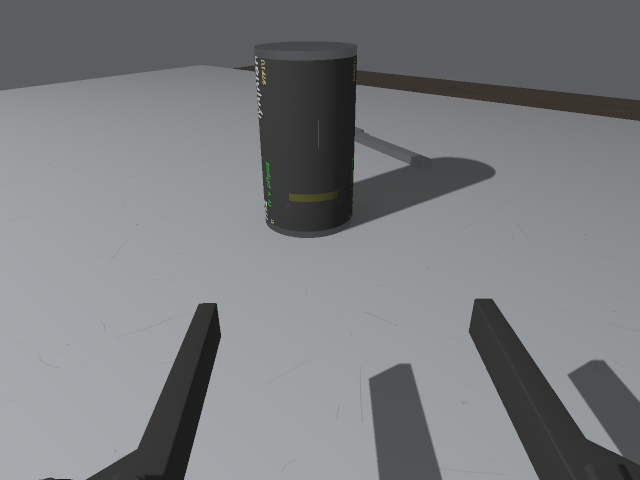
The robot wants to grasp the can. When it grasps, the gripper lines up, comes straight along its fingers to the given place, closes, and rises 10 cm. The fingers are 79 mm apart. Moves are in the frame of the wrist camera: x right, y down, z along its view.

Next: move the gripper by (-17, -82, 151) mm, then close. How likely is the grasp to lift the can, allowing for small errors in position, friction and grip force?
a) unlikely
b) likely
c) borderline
a

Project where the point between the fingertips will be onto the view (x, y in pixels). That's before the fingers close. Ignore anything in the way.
(305, 149)

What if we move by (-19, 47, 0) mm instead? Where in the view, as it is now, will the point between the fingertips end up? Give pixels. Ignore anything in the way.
(285, 468)

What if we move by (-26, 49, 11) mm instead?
(267, 458)
